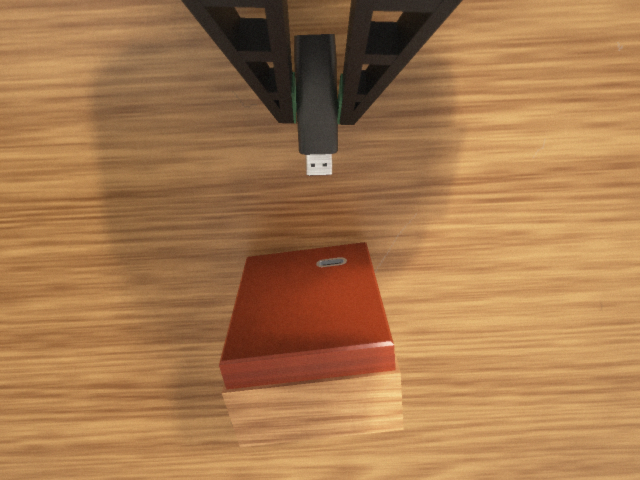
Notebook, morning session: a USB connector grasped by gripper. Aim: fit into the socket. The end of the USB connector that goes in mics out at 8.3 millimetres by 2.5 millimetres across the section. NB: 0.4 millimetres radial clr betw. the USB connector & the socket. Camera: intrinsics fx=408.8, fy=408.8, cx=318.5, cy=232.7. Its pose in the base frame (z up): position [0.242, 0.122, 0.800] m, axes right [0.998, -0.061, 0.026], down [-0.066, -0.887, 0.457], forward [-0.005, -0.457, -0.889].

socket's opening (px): x=331, y=262
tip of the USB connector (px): x=319, y=174
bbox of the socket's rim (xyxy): [319, 258, 344, 265]
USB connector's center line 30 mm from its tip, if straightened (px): x=305, y=72
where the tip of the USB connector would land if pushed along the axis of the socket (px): x=332, y=269
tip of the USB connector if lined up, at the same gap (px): x=319, y=170
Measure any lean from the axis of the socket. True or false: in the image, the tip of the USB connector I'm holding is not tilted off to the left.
False
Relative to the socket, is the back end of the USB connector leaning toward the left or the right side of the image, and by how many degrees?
Toward the right side, 6 degrees
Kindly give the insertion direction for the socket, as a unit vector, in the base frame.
[0.07, -1.00, 0.00]
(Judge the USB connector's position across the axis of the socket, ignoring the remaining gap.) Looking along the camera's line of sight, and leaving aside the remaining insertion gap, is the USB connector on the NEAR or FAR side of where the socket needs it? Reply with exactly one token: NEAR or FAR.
NEAR
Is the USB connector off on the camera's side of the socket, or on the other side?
the camera's side
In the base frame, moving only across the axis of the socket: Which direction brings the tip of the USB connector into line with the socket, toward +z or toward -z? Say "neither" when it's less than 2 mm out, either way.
-z
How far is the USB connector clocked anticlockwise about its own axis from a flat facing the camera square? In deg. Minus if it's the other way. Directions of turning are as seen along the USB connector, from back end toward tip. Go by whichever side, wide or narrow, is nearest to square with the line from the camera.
-1
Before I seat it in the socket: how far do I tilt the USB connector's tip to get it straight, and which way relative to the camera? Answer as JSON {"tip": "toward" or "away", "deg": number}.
{"tip": "away", "deg": 5}
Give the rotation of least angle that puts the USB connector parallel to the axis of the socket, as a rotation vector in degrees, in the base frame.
[5, 0, 6]
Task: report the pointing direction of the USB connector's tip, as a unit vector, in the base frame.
[-0.03, -1.00, 0.08]
